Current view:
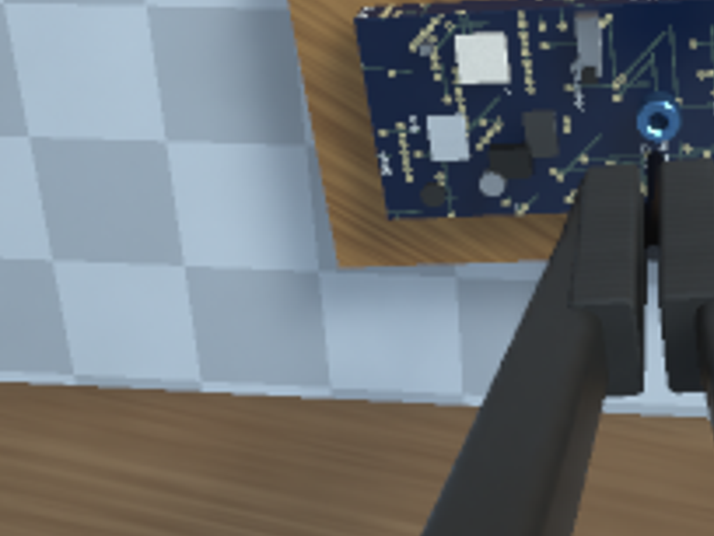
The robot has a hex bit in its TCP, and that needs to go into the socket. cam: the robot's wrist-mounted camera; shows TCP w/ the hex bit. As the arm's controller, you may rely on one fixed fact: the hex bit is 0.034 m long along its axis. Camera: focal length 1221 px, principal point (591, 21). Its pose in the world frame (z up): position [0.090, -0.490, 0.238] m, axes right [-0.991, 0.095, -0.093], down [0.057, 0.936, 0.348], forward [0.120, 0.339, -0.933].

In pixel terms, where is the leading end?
(655, 158)
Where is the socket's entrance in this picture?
(658, 123)
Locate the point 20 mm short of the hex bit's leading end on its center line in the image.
(654, 211)
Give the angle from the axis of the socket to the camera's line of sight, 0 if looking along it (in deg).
25
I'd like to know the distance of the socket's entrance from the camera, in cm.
23.5 cm
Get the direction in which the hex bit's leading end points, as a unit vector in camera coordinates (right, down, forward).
[0.06, -0.34, 0.94]
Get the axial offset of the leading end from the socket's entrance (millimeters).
13.4
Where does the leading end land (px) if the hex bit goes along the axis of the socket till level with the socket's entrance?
(658, 126)
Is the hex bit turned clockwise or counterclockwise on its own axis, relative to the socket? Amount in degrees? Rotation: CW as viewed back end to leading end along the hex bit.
Hard to tell from this view: somewhere between 16° clockwise and 31° counterclockwise. I'd look again from closer, or from another side.
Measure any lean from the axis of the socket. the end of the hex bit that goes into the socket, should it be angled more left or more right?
right
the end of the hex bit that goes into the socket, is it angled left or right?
left
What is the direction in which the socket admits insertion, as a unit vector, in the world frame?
[0.00, 0.00, -1.00]
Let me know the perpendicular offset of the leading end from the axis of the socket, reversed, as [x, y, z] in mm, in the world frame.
[0.0, -0.8, 0.0]
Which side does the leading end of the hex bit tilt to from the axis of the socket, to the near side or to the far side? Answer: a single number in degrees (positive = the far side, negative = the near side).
1
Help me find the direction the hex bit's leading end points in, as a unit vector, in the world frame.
[0.04, 0.01, -1.00]
